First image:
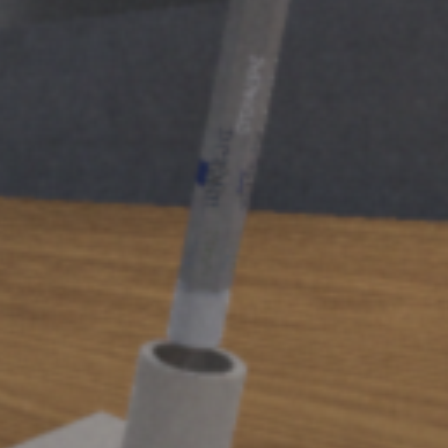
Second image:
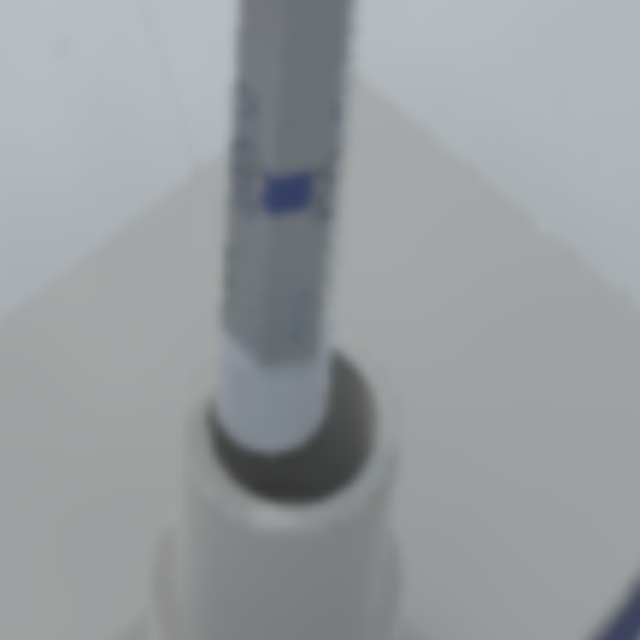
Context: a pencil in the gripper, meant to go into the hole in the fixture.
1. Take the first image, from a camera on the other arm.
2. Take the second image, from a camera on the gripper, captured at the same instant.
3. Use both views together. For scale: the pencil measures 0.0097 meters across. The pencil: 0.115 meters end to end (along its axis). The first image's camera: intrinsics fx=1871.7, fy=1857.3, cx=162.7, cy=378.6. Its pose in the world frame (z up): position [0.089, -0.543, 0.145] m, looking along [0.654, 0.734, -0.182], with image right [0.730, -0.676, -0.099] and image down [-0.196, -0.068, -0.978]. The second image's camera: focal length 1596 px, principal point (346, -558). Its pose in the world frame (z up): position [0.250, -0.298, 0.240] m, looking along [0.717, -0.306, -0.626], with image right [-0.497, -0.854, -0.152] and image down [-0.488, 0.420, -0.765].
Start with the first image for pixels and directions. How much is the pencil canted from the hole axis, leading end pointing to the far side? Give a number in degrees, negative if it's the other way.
0
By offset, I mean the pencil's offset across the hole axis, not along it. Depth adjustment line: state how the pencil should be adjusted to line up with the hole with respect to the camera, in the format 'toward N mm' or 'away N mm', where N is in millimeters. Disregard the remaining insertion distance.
toward 2 mm
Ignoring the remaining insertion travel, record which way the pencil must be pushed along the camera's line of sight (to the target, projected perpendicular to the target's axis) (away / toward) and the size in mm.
Toward, 2 mm
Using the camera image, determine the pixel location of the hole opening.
(193, 358)
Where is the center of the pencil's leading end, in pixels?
(192, 343)
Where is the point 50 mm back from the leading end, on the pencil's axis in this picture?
(246, 71)
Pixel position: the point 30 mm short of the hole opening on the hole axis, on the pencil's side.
(225, 198)
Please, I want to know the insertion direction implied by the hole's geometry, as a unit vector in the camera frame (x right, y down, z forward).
[-0.18, 0.92, 0.34]
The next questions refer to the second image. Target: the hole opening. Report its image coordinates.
(292, 417)
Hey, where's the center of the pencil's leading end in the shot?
(270, 403)
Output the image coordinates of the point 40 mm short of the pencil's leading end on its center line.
(295, 66)
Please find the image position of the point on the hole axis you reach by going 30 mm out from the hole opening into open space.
(316, 176)
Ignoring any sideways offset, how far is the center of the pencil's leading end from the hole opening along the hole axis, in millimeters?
2 mm
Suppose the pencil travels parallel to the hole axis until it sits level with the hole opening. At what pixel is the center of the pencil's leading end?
(268, 417)
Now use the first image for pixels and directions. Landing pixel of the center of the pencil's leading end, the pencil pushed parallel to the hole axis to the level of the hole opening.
(190, 353)
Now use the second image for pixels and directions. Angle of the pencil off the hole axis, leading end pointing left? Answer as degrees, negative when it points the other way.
0
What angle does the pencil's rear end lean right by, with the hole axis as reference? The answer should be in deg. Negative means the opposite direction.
0
